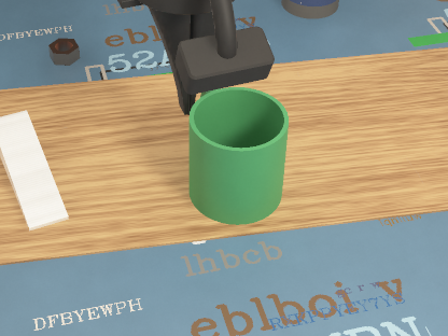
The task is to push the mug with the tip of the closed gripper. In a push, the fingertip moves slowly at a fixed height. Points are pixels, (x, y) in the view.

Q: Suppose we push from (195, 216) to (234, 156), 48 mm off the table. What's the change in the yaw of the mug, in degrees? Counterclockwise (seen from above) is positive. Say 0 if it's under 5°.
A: 10
